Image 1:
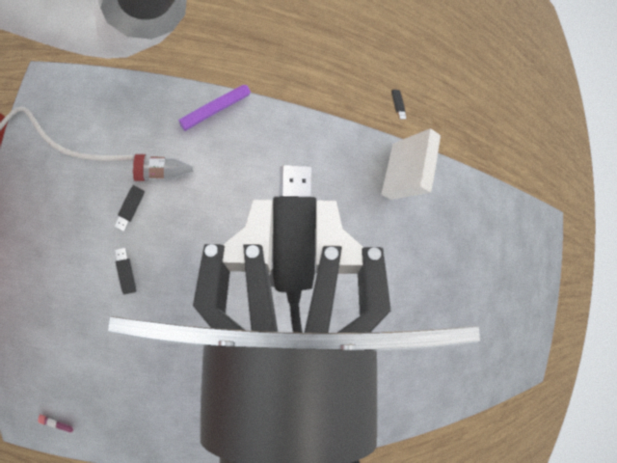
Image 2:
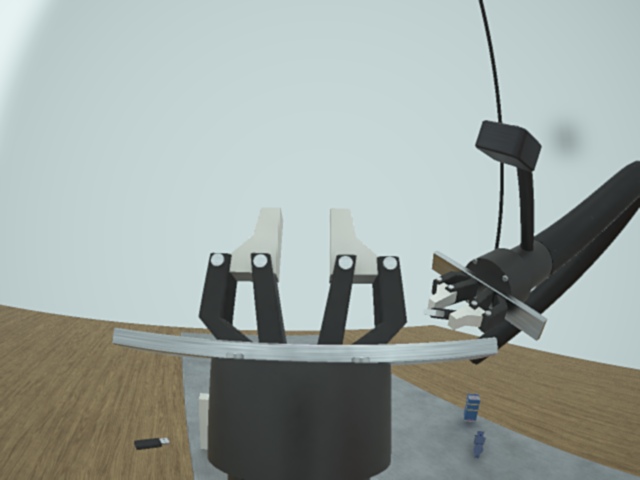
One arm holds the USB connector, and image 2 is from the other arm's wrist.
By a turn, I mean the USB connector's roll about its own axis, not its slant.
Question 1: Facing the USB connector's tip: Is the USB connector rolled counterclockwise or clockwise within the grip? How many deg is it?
counterclockwise, 26.2°
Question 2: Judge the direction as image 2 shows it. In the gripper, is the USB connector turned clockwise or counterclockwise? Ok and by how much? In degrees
counterclockwise, 26.2°
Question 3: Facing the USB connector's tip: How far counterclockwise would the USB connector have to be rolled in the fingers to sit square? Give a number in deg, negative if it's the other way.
-26.2
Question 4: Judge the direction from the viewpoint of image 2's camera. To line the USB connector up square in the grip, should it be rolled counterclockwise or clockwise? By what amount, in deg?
clockwise, 26.2°
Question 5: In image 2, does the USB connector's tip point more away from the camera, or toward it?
toward
